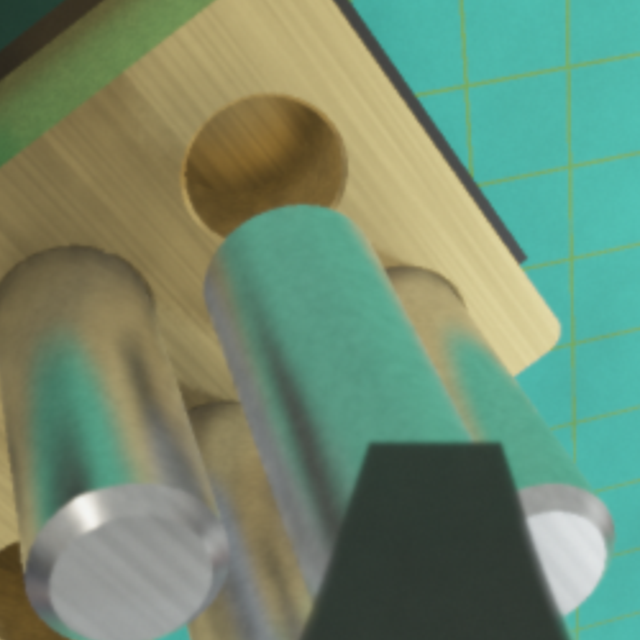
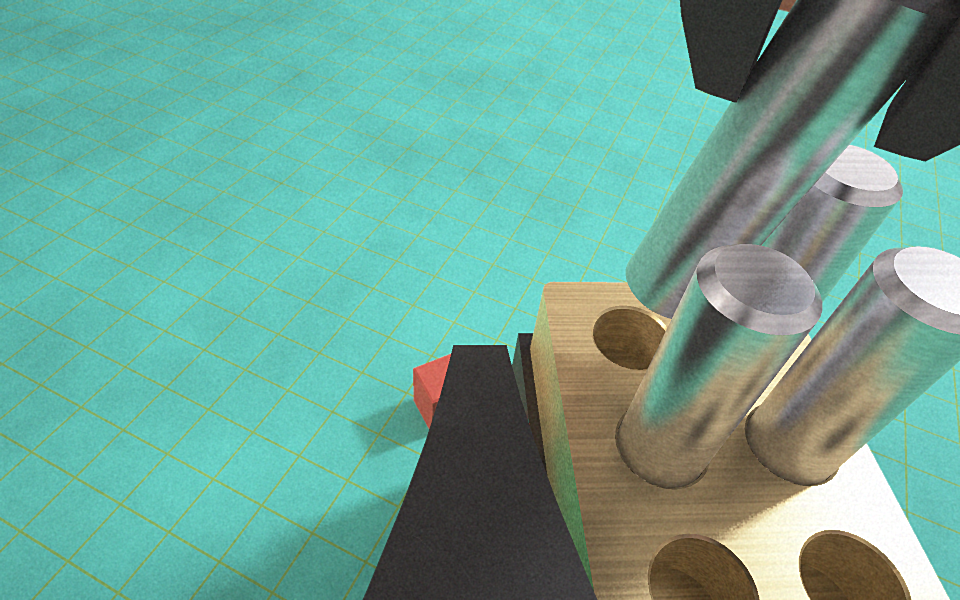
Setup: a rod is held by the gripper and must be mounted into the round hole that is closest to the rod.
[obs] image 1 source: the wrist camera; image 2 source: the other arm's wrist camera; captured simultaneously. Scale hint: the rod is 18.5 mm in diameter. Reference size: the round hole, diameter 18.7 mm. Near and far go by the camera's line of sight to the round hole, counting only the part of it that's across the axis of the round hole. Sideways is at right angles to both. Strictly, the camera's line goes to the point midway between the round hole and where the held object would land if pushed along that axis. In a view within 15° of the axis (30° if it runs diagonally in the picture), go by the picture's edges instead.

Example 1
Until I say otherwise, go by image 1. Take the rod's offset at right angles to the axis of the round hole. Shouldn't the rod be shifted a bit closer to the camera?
Yes
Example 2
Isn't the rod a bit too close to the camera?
No
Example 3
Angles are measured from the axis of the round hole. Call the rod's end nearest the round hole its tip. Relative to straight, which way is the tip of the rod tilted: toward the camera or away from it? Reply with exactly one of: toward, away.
toward
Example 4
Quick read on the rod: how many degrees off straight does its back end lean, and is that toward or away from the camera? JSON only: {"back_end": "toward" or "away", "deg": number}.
{"back_end": "away", "deg": 9.4}
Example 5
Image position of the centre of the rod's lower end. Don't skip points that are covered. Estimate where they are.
[285, 268]
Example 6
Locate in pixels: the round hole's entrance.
[265, 175]
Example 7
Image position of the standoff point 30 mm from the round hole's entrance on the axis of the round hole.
[329, 289]
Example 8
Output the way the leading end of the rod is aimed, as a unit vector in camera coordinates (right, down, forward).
[-0.32, -0.64, 0.70]
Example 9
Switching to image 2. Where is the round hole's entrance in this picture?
[631, 336]
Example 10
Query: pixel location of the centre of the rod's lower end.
[662, 290]
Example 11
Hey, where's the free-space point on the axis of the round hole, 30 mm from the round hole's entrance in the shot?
[670, 245]
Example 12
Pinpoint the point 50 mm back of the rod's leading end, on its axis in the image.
[816, 84]
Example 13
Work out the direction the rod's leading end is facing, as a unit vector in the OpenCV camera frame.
[-0.23, 0.60, 0.77]
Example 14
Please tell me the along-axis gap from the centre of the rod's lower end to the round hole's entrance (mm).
19.9 mm
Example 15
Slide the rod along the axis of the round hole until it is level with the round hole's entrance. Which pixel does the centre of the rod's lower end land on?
[637, 346]
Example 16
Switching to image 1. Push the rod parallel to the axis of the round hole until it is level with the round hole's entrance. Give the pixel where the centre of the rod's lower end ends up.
[247, 195]
